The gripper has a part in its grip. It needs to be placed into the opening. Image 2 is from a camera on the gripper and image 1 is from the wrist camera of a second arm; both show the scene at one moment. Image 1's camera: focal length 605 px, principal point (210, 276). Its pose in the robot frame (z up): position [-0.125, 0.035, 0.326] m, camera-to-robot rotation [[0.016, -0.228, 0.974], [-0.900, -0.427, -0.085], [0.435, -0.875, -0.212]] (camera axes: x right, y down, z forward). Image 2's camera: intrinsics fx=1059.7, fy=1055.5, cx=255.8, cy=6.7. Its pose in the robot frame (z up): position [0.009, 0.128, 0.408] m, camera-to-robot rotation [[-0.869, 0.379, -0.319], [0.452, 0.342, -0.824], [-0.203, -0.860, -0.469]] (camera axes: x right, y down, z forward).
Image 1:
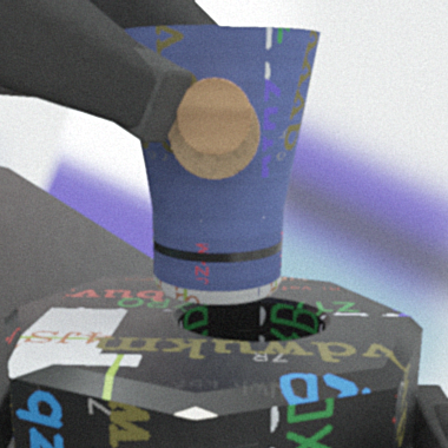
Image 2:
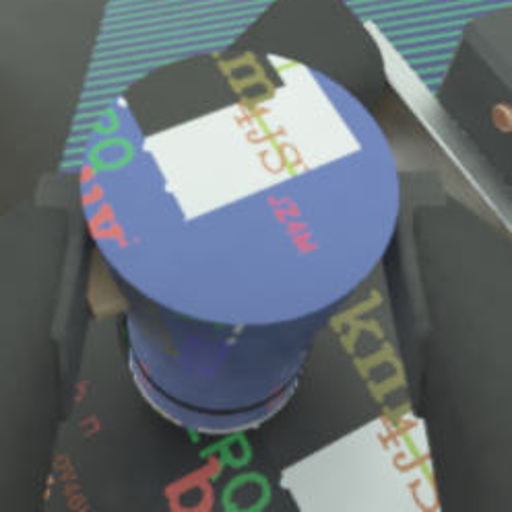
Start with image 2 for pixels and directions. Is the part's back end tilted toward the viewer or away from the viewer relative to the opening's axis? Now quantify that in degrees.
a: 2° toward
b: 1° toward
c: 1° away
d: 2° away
d

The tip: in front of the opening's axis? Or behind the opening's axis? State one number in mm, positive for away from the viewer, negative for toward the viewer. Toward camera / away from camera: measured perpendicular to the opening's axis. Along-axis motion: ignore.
-7.2

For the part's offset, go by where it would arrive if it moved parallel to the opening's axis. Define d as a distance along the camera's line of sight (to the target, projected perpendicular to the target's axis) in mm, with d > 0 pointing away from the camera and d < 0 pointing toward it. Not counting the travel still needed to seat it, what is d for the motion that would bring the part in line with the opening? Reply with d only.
7.2

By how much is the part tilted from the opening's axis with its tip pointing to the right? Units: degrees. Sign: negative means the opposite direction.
-5

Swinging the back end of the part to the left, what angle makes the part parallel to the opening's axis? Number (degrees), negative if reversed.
5
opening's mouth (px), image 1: (251, 316)
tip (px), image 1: (217, 283)
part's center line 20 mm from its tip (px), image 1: (218, 176)
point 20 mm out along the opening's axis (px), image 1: (254, 207)
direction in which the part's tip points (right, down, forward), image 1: [0.00, 0.95, 0.31]
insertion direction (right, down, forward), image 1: [-0.01, 0.97, 0.23]
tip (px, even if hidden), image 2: (216, 347)
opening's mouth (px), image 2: (217, 313)
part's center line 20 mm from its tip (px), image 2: (226, 279)
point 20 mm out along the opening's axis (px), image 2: (214, 250)
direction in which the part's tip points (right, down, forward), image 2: [-0.09, 0.66, 0.75]
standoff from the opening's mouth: 5.4 mm
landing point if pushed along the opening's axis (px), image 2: (217, 362)
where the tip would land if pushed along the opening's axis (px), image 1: (216, 310)
